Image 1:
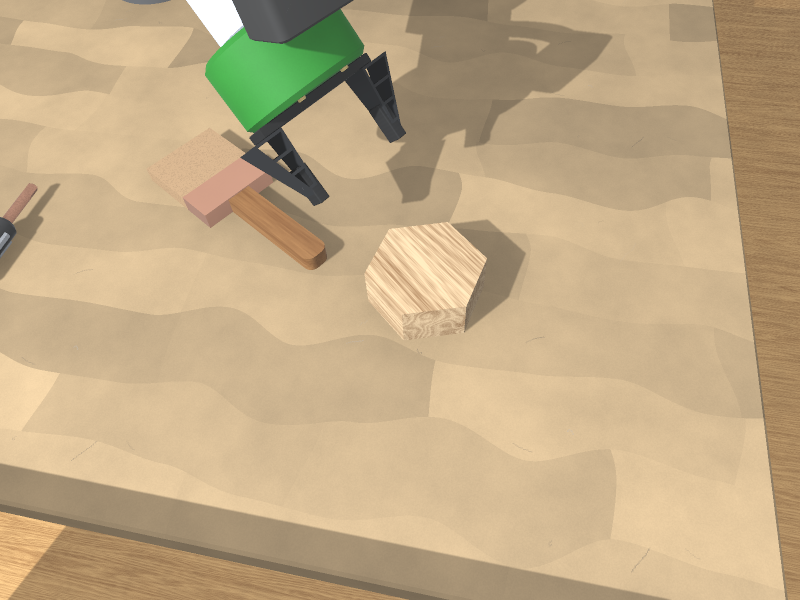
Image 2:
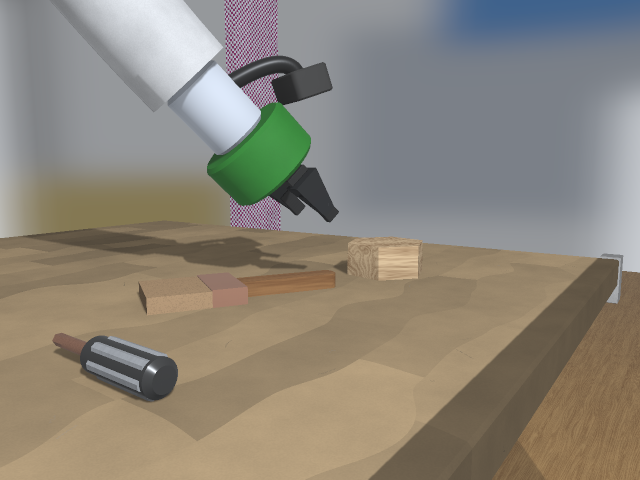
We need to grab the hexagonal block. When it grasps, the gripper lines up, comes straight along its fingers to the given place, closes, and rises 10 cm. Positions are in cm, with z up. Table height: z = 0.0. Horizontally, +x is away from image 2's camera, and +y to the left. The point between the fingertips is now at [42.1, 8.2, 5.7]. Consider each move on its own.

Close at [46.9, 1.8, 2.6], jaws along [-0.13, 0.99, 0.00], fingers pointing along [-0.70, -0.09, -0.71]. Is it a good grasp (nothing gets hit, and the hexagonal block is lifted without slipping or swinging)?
No.

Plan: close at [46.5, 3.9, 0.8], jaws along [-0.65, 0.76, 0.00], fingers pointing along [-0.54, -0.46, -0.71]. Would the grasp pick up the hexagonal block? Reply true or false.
false

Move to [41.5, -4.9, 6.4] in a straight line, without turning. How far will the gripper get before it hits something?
All the way
